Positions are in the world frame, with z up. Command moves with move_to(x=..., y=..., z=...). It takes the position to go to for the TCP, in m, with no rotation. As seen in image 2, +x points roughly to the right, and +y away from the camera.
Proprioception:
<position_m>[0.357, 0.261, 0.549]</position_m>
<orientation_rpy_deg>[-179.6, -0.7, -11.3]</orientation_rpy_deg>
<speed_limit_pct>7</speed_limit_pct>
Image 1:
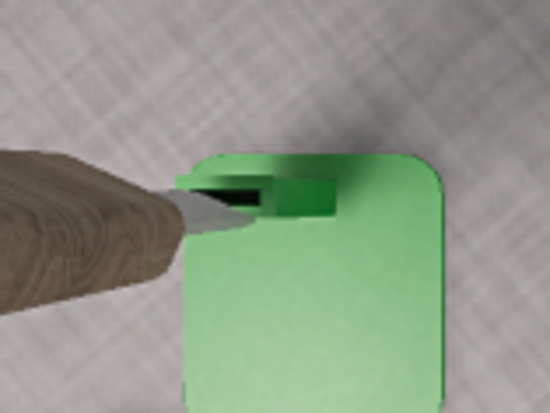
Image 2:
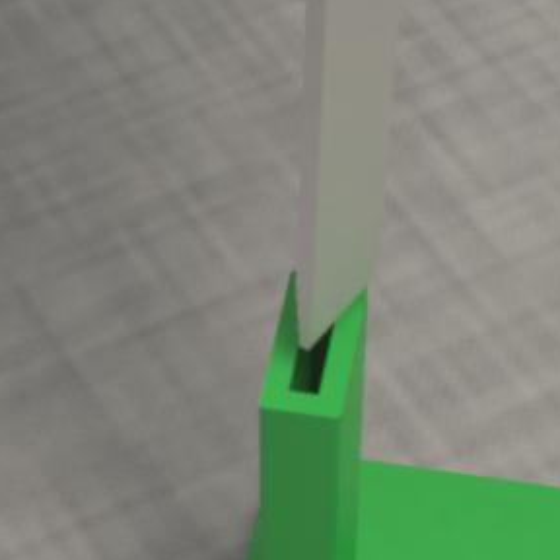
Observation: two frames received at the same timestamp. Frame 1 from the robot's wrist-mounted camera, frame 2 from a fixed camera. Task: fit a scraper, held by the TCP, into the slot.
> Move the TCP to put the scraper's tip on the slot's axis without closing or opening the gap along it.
move_to(x=0.355, y=0.260, z=0.549)

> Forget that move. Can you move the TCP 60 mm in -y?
move_to(x=0.357, y=0.201, z=0.549)

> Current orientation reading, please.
[-179.6, -0.7, -11.3]
